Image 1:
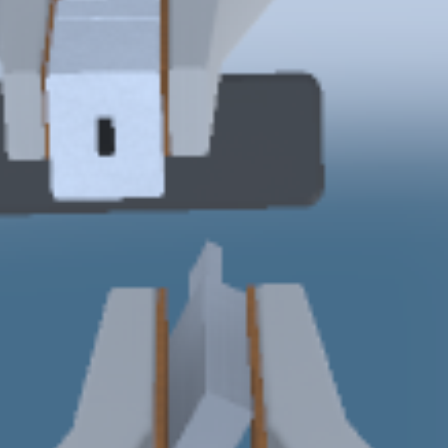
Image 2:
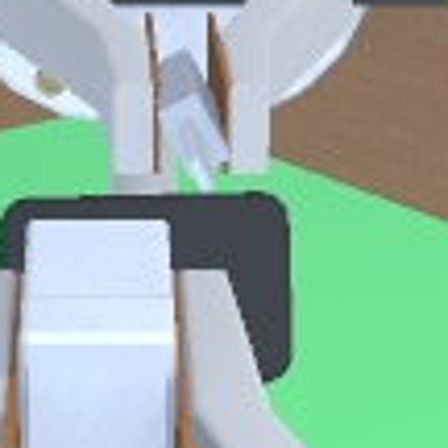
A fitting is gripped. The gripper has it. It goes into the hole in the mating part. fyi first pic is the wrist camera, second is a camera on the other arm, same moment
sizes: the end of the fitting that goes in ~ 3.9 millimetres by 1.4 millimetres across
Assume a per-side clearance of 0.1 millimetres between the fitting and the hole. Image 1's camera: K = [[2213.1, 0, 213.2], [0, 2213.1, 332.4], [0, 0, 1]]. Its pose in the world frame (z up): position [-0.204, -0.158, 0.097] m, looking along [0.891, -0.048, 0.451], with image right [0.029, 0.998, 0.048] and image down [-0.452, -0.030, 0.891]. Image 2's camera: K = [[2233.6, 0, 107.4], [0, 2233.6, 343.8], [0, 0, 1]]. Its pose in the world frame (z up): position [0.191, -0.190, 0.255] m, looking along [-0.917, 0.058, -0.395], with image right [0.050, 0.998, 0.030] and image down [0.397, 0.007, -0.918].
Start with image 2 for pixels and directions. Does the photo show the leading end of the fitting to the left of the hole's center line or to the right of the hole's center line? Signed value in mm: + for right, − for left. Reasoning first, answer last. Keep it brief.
Tip at (200, 176), hole at (97, 297)
Gap along the axis ≈ 29.5 mm
Pushed straight in, it lands at (214, 295)
Its miss has a component of 117.1 px right
Scale that way ≈ 11.64 px/mm
Offset = 117.1 / 11.64 = 10.1 mm
Final answer: 10.1
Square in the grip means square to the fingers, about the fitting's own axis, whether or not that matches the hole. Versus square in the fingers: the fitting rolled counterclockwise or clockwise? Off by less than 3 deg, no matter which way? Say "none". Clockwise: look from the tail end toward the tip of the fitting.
clockwise
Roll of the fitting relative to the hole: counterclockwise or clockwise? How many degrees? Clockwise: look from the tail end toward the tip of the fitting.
clockwise, 28 deg
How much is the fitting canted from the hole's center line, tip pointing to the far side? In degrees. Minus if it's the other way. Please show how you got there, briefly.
Tip at (200, 176)
30 mm back along its center line: (188, 100)
If it were straight, that would be at (189, 81)
The difference has a component of 18.7 px to the far side
At about 8.66 px/mm, that's 18.7 / 8.66 = 2.2 mm
Its tail end leans asin(2.2 / 30) = 4° that way, so its tip points to the near side
Final answer: -4
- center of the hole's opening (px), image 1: (105, 136)
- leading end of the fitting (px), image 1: (205, 258)
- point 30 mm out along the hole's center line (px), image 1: (97, 262)
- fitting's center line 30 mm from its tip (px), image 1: (208, 396)
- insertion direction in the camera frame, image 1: [-0.02, -0.47, 0.88]
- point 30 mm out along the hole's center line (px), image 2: (97, 175)
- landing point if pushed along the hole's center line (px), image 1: (201, 135)
